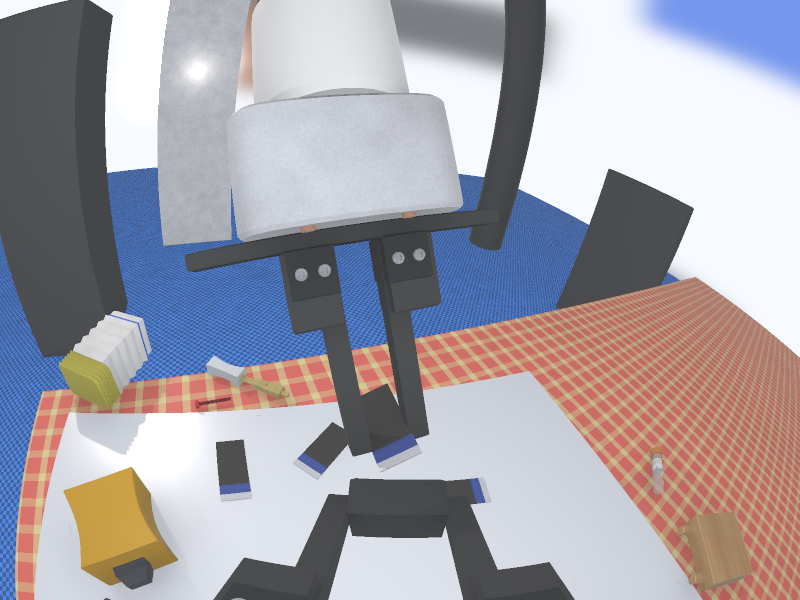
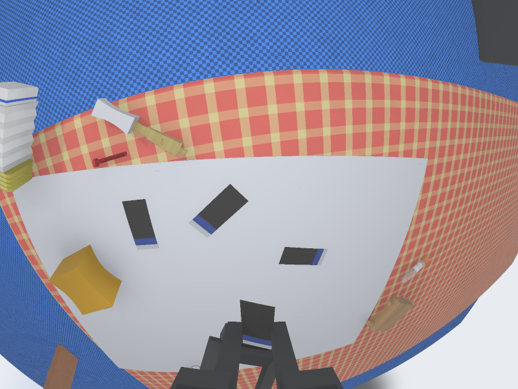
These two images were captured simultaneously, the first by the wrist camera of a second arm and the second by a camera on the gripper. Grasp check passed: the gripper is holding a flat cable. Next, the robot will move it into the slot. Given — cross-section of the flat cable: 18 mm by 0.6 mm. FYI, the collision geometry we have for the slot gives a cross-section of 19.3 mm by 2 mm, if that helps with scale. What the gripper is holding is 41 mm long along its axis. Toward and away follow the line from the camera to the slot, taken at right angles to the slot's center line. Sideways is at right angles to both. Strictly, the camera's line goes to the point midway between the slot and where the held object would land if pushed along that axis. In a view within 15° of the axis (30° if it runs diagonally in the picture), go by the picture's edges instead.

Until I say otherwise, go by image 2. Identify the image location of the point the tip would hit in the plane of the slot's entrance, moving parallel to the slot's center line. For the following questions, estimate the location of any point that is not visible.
(252, 351)
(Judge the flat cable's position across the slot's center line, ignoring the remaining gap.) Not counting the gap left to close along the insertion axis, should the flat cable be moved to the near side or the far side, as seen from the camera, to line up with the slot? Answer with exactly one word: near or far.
far
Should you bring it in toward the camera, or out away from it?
Out away from it
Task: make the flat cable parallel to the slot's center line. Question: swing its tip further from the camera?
no
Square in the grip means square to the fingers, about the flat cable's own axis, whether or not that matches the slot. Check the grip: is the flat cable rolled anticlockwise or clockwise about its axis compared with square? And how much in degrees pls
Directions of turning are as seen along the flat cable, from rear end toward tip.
16 deg clockwise
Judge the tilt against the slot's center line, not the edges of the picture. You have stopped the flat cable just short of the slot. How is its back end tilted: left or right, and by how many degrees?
Left, 18°
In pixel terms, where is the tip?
(257, 346)
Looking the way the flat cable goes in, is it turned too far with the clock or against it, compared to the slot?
With it
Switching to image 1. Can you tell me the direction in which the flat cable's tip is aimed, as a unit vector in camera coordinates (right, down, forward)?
[0.35, 0.49, -0.80]
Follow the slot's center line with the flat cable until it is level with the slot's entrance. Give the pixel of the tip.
(401, 479)
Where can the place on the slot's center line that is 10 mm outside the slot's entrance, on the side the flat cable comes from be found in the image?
(403, 463)
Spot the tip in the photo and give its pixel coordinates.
(401, 462)
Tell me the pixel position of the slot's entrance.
(403, 484)
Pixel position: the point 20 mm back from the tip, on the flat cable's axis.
(384, 425)
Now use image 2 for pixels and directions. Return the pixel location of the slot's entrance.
(253, 347)
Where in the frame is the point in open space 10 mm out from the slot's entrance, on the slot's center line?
(259, 339)
